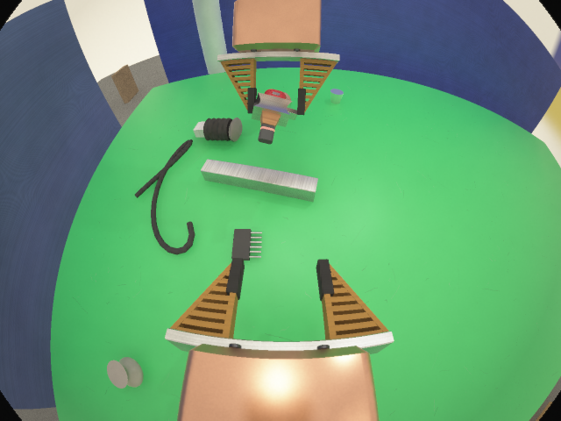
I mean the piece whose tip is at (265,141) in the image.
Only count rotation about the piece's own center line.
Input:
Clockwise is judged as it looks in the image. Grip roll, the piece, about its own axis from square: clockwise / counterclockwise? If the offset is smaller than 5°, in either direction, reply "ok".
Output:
clockwise
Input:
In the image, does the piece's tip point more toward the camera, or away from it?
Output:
toward
